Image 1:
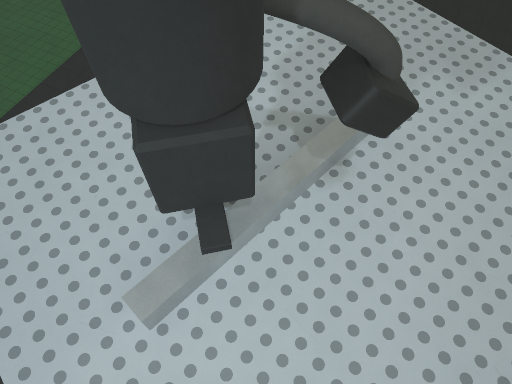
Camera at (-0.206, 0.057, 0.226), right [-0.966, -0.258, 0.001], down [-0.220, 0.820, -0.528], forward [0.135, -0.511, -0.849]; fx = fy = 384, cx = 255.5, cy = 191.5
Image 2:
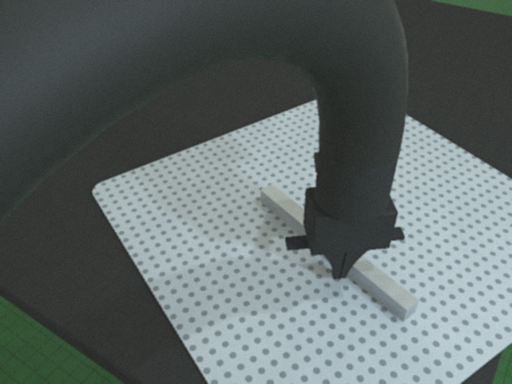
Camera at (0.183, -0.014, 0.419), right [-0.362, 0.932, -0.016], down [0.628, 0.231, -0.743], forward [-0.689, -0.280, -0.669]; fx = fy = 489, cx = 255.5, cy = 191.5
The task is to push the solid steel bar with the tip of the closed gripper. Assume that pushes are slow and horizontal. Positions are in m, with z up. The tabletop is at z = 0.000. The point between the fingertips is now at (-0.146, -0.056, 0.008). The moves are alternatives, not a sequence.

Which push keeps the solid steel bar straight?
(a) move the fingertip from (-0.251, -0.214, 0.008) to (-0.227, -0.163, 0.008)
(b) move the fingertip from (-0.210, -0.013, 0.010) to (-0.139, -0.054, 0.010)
(a)
